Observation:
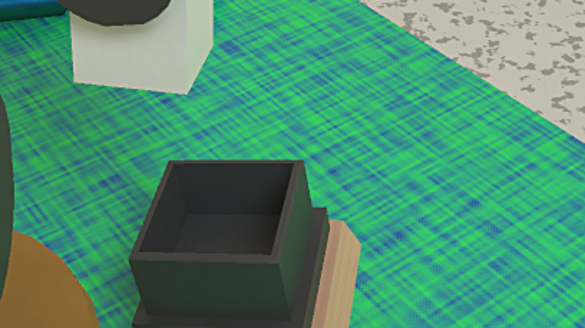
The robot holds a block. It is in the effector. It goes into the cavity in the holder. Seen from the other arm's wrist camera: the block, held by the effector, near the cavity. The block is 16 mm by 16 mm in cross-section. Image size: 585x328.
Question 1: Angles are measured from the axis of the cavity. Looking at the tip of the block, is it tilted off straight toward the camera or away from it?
Toward
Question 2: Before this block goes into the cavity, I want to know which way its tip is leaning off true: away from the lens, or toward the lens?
Toward the lens
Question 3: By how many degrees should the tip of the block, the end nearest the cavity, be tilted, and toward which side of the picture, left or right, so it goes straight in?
12° to the right
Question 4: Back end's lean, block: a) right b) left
a
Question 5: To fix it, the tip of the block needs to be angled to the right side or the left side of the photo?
It needs to be angled to the right side.
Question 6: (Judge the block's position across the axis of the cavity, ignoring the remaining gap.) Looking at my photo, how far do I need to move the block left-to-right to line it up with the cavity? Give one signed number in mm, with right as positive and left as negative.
+5.1 mm
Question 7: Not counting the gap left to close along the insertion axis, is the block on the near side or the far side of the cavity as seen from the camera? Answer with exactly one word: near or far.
near
